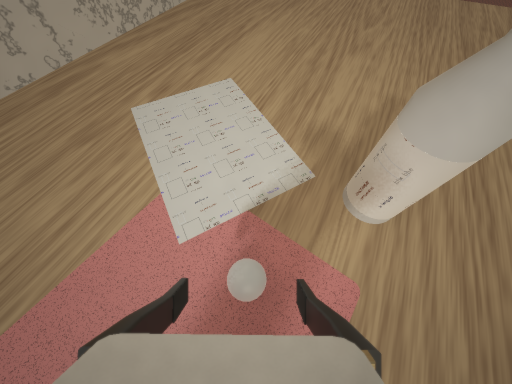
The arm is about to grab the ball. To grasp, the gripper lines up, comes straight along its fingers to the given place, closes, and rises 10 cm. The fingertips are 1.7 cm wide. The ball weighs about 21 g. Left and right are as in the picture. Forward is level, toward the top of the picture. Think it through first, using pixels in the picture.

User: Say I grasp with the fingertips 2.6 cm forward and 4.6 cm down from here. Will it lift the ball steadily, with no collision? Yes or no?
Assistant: Open fingertips: (207, 263) and (285, 264)
Their height above the table: 3.9 cm
Way in: clear.
The fingers overlap it by 0.7 cm from their tips.
They meet a corner or a slope.
That's too steep for friction to hold.
Answer: No
